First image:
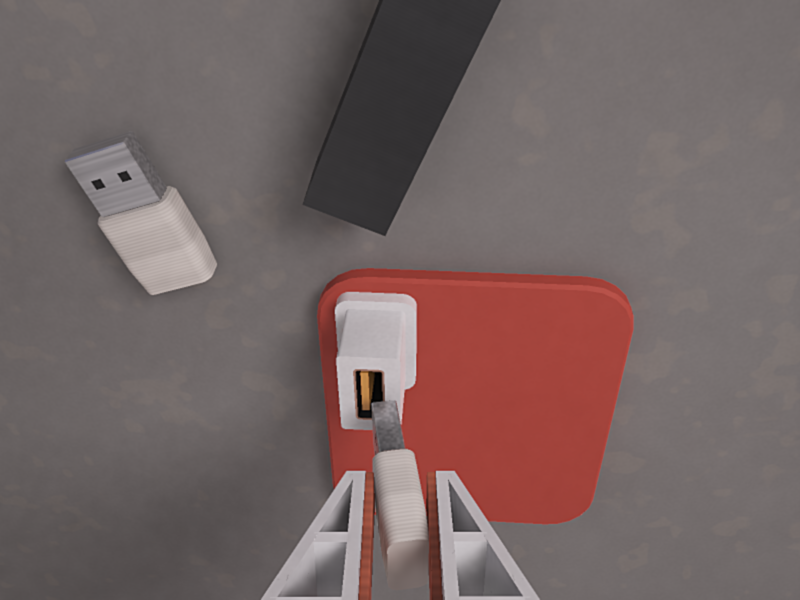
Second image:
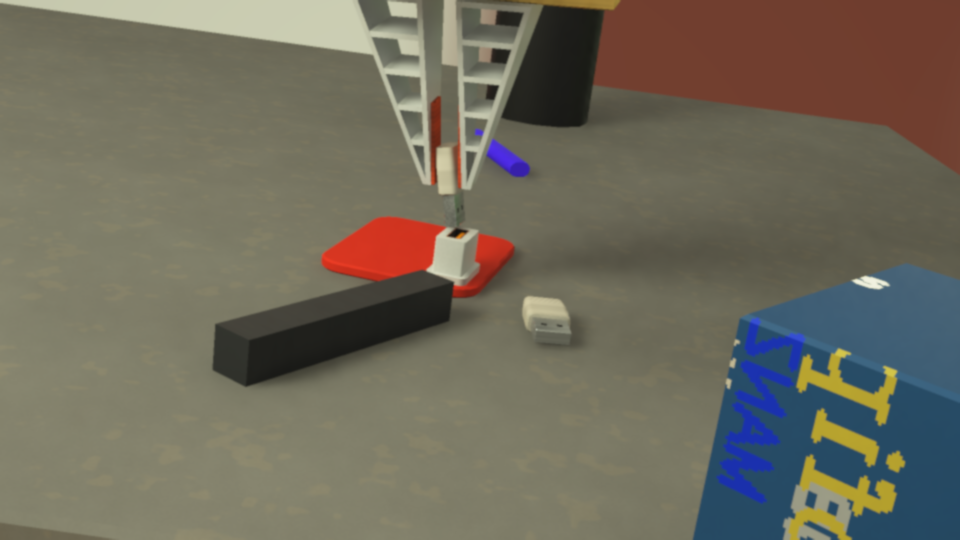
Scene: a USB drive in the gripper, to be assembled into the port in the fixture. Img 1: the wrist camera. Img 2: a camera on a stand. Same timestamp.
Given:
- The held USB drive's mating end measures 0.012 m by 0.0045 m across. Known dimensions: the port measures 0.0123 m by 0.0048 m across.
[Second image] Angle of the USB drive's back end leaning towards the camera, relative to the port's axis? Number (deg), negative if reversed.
-4.6

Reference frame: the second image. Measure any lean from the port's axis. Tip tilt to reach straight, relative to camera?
4.6° away from the camera.

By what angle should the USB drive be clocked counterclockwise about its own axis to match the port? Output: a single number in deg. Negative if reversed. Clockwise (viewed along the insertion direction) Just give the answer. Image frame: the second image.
0.0

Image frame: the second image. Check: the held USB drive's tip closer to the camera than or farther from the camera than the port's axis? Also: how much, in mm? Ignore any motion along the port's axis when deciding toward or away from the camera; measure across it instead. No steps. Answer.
6 mm farther

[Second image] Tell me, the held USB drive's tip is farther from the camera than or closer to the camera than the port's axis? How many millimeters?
6 mm farther

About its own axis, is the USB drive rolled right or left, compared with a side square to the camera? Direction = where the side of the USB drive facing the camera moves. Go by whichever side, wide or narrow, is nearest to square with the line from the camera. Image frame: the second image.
left

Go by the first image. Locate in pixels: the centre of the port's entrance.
[369, 395]

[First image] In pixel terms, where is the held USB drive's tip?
[384, 422]

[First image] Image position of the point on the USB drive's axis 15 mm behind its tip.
[395, 489]

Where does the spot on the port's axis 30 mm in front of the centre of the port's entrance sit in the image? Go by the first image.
[349, 537]

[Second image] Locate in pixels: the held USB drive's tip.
[455, 224]

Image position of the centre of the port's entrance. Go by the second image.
[458, 233]

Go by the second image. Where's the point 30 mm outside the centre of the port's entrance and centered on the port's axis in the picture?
[468, 153]

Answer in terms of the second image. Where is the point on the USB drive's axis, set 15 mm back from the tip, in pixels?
[452, 183]

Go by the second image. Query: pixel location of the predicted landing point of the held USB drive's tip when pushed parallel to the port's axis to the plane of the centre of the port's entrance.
[454, 228]

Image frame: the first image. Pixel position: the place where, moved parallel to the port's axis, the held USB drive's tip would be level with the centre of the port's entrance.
[385, 415]

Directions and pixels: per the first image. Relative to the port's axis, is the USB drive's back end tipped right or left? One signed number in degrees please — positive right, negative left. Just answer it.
+12.5

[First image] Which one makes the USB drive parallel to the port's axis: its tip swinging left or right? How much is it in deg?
12.5 degrees right
